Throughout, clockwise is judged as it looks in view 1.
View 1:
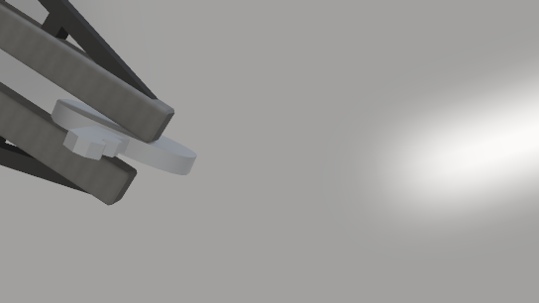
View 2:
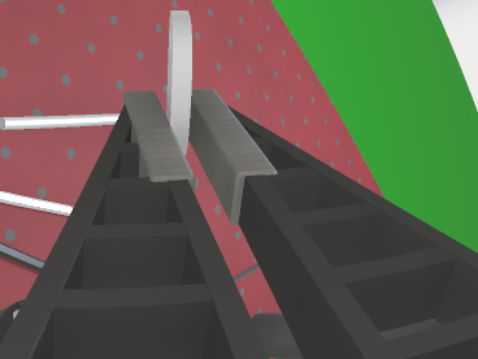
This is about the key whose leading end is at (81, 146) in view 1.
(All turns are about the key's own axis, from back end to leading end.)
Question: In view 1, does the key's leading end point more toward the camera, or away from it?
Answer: Toward

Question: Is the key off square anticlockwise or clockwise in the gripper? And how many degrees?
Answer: Anticlockwise, 9.1°

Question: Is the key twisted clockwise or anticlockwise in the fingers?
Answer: Anticlockwise
